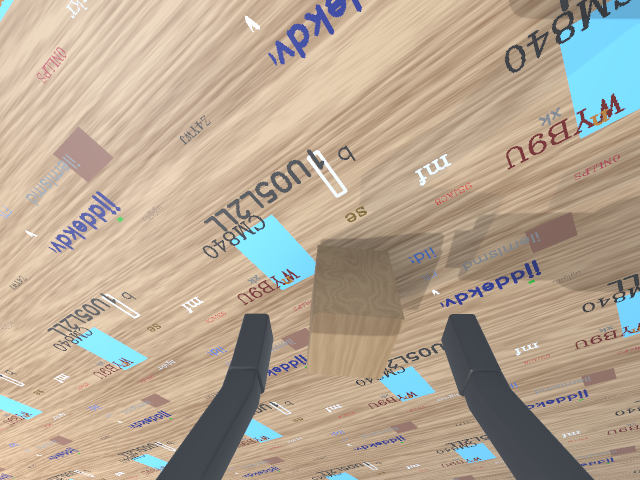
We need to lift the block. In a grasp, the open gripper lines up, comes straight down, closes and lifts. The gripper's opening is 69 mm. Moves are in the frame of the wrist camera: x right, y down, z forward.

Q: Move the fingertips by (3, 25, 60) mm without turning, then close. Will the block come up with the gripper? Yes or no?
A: No

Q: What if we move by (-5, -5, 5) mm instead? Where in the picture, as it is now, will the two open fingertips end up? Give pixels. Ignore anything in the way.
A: (262, 312) and (428, 312)

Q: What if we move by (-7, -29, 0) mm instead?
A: (254, 255) and (426, 254)

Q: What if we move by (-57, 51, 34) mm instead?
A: (171, 407) and (305, 409)

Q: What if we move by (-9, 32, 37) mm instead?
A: (265, 369) and (398, 370)

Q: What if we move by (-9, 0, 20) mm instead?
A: (258, 314) and (406, 315)

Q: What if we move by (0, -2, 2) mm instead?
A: (272, 320) and (442, 320)

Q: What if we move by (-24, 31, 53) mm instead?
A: (244, 355) and (364, 356)
